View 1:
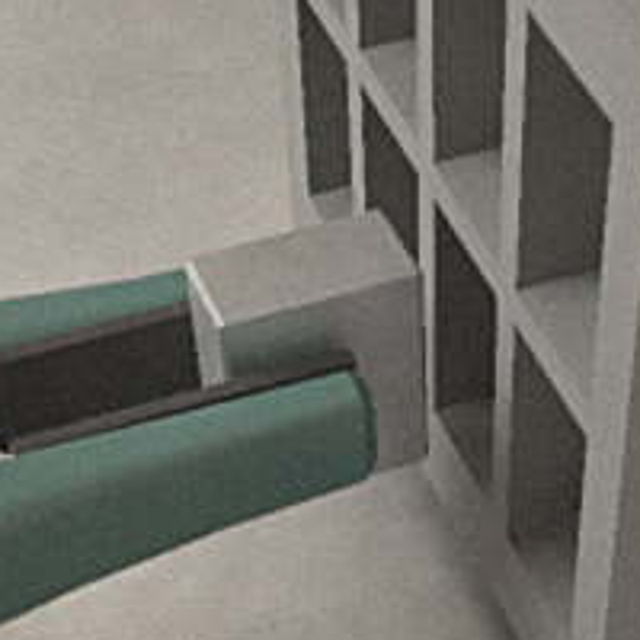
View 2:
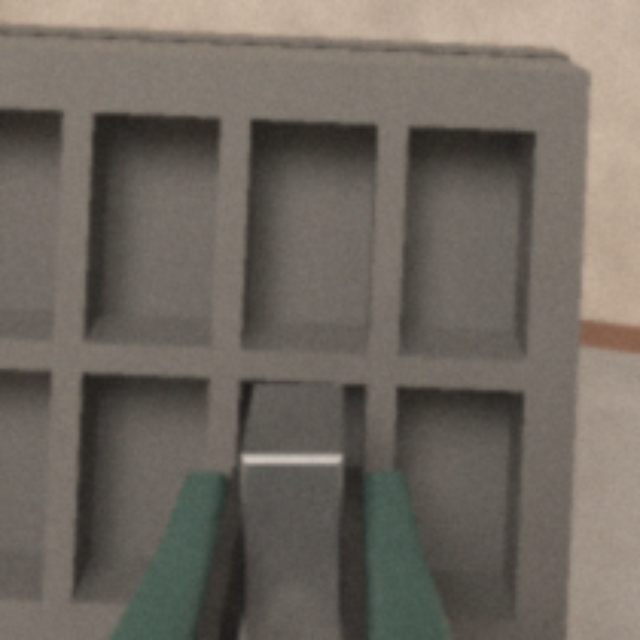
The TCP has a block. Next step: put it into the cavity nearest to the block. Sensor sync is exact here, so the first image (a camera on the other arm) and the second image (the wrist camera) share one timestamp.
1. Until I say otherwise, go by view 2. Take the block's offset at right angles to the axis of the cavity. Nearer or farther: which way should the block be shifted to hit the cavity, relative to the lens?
Farther
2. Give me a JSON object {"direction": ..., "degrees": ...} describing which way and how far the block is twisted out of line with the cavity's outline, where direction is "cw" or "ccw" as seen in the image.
{"direction": "ccw", "degrees": 2}
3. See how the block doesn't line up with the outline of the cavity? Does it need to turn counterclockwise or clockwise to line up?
clockwise
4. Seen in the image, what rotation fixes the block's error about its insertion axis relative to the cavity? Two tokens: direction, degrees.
clockwise 2
